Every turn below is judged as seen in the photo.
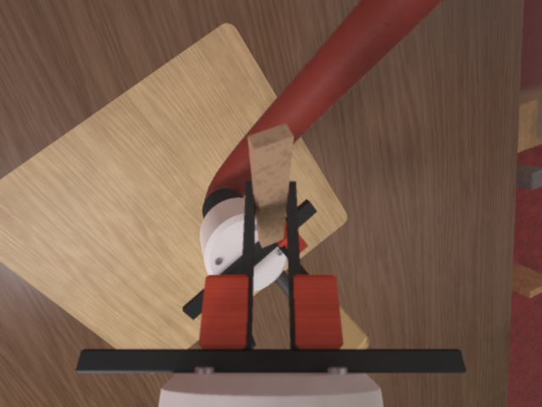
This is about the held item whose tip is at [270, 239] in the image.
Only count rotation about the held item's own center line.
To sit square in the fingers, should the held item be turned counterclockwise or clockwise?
Clockwise
